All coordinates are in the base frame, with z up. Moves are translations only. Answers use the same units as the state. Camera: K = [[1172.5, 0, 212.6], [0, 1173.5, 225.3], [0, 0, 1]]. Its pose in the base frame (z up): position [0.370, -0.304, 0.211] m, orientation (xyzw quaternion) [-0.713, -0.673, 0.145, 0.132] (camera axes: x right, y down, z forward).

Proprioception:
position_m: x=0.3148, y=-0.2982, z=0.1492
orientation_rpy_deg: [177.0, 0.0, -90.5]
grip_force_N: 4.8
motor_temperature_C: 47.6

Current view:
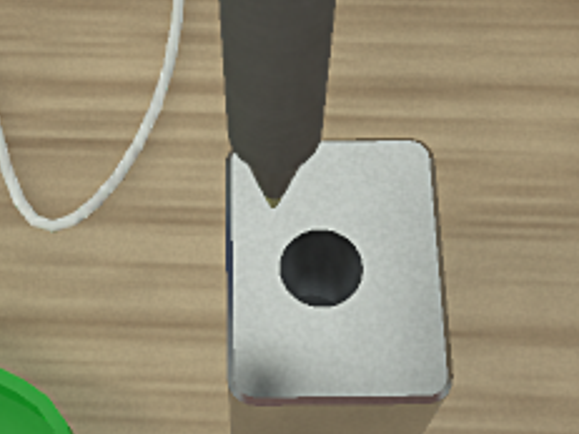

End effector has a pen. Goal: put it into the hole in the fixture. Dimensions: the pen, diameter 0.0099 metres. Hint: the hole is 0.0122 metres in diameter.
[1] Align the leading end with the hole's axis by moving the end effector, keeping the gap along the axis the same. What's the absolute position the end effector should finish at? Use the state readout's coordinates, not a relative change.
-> x=0.3120, y=-0.2904, z=0.1492
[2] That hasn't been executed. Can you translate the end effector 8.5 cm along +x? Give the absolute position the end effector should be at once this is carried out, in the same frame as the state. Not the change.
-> x=0.3998, y=-0.2982, z=0.1492
